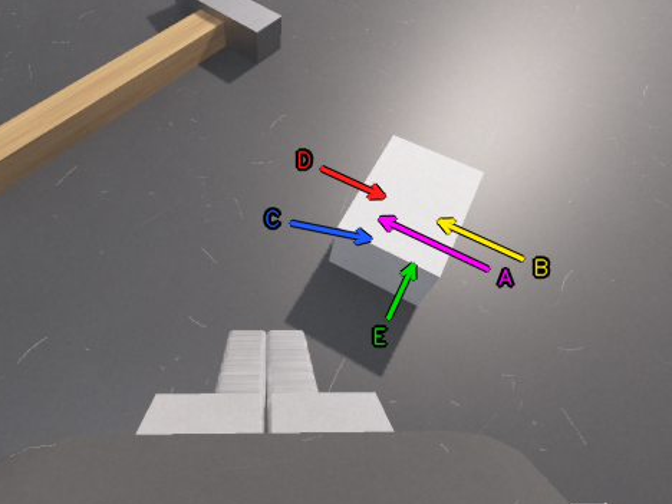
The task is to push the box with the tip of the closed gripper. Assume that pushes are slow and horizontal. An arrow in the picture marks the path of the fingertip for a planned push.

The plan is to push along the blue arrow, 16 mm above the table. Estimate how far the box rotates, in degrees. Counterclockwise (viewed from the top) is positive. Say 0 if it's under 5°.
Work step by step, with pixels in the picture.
The push goes from (292, 223) to (369, 238).
In the picture, it goes mostly right.
The center of mass is at (405, 217).
The push's line passes below the center of mass.
Pushing right, below the center of mass, turns it counterclockwise.
Answer: 26
